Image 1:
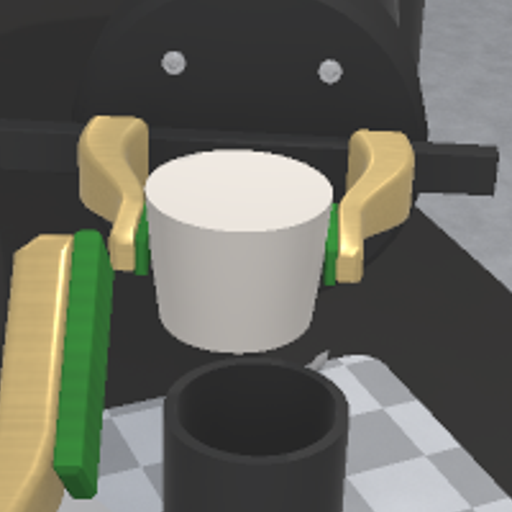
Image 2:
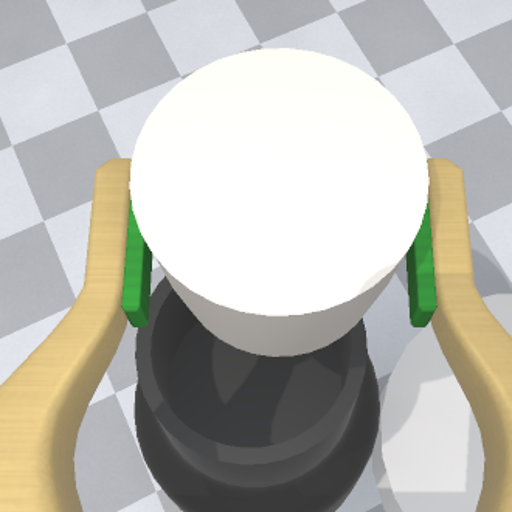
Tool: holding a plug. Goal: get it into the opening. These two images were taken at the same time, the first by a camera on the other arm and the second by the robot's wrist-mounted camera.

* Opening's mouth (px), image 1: (256, 407)
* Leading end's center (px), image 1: (235, 312)
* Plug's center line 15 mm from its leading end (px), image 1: (237, 246)
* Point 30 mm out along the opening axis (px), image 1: (261, 285)
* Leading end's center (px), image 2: (279, 255)
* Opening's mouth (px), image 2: (251, 344)
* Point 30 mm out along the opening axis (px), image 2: (245, 286)
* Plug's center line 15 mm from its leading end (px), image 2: (279, 214)
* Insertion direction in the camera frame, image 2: [0.00, 0.44, 0.90]
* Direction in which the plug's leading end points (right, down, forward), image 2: [0.00, 0.44, 0.90]
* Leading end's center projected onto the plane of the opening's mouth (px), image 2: (279, 311)
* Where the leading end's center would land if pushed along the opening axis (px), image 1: (232, 422)

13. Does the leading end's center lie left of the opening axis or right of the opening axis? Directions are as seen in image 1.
Left

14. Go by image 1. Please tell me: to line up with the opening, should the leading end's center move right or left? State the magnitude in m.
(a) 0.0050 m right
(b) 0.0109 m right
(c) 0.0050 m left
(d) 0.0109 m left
a

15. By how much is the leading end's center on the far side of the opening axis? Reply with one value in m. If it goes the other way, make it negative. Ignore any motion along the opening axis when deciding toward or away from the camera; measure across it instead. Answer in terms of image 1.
-0.0057

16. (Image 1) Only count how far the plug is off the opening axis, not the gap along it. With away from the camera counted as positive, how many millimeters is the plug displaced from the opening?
-5.7 mm
